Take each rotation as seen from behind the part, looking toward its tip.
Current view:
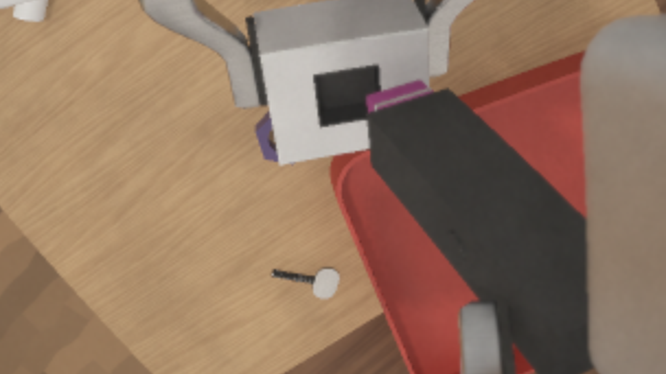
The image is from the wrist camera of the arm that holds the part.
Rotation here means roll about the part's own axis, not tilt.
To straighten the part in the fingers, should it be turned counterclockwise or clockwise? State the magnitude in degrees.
1.2° clockwise
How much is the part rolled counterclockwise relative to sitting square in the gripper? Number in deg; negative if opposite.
+1.2
